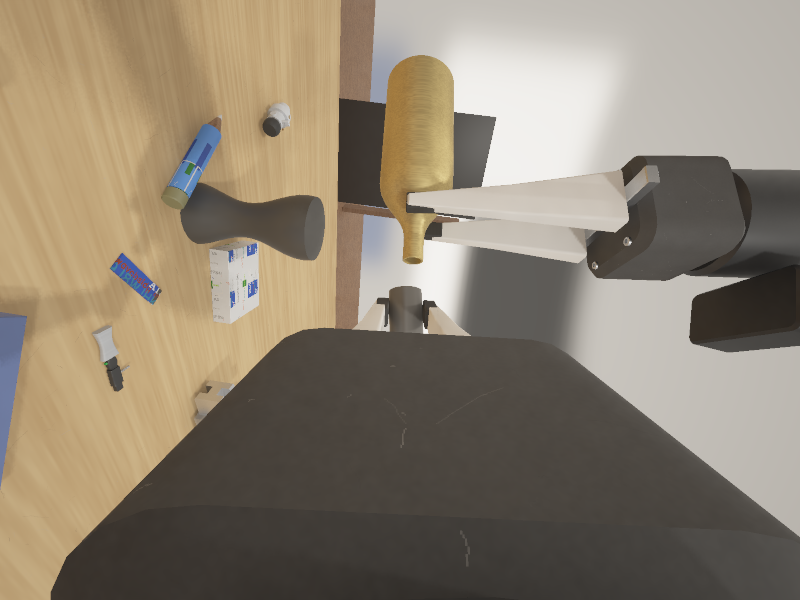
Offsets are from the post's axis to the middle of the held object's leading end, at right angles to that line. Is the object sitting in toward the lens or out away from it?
in
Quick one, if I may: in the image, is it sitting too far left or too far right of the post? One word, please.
left
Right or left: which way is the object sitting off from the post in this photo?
left
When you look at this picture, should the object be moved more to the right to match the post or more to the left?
right
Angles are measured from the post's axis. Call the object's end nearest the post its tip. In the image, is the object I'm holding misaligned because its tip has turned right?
No
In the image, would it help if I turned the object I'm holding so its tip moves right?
Yes
